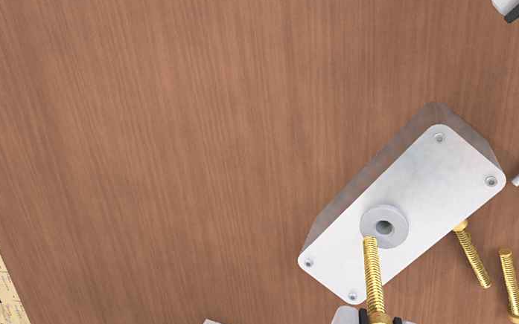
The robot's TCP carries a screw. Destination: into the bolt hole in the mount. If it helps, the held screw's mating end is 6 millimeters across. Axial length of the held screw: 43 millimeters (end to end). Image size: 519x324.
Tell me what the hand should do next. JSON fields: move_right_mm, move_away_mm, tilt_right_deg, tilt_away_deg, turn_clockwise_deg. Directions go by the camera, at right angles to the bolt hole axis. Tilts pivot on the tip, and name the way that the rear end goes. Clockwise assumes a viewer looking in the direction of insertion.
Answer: {"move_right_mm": 5.0, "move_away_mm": -4.6, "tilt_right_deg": -10, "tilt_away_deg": 0, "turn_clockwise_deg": 0}

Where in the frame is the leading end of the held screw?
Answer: [369, 241]

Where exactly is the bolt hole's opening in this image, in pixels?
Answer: [383, 229]

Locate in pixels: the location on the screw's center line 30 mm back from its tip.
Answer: [375, 300]

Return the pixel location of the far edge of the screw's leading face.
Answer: [368, 246]

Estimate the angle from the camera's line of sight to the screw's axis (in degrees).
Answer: 39°

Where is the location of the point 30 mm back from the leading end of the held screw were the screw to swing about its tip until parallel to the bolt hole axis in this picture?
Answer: [359, 299]

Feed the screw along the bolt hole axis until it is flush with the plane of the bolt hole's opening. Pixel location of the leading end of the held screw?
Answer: [370, 236]
